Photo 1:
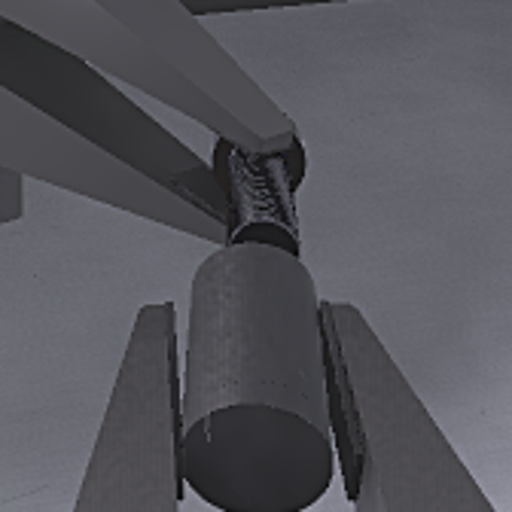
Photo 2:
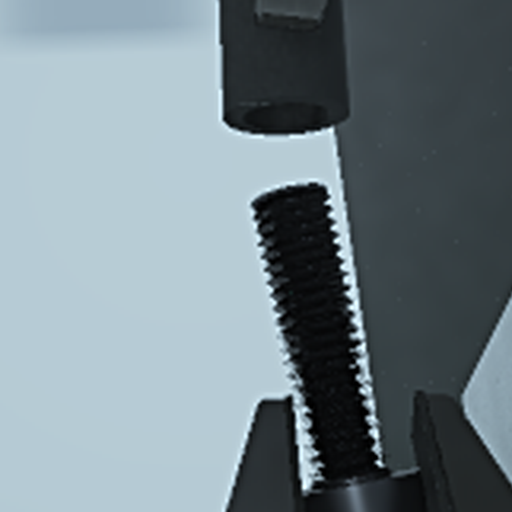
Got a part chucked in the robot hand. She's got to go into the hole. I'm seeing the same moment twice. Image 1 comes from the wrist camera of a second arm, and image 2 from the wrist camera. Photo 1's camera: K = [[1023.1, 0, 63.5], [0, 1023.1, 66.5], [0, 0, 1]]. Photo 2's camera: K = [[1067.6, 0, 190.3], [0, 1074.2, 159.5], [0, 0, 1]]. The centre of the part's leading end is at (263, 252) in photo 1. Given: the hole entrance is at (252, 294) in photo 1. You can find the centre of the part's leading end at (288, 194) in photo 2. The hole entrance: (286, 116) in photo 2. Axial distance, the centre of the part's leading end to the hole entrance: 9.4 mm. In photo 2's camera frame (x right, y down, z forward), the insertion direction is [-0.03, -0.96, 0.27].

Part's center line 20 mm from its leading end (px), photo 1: (260, 195)
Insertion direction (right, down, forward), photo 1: [-0.16, 0.41, -0.90]
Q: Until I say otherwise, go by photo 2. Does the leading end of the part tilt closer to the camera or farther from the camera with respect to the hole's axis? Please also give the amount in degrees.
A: 1 degree closer
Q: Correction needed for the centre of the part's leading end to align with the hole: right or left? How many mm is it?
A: 0.2 mm right
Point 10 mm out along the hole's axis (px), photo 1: (252, 249)
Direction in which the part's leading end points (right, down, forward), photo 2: [-0.19, -0.95, 0.26]
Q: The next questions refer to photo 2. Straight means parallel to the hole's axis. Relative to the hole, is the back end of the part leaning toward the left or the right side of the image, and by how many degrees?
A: Toward the right side, 9 degrees
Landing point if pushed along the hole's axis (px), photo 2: (284, 120)
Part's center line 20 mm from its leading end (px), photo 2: (324, 358)
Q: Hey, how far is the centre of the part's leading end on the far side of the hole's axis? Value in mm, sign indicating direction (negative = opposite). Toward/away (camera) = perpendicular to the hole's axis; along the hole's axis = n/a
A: 1.5
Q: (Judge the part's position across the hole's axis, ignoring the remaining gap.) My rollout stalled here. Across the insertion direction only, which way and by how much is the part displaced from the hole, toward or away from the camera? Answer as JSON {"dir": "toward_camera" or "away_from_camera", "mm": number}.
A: {"dir": "away_from_camera", "mm": 1.5}
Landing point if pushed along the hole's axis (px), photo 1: (265, 294)
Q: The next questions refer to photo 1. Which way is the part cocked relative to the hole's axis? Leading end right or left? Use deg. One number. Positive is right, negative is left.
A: 1
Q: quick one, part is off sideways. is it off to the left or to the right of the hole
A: to the right
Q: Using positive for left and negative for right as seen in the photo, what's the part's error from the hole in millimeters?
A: -1.6 mm
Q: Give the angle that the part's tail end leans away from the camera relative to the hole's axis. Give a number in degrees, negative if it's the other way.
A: 9
